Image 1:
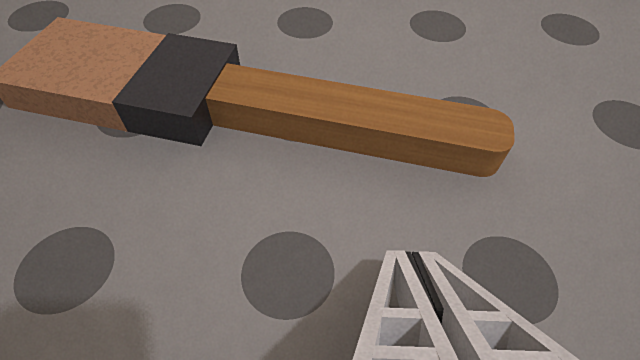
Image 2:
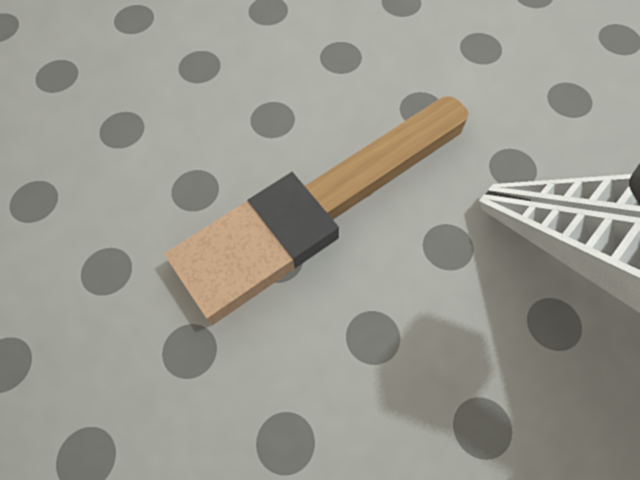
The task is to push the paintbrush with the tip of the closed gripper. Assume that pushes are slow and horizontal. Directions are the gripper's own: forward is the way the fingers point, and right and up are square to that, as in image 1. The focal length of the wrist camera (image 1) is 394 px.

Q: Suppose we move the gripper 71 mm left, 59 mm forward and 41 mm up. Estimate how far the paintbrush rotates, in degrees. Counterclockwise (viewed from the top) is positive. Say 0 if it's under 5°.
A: 0
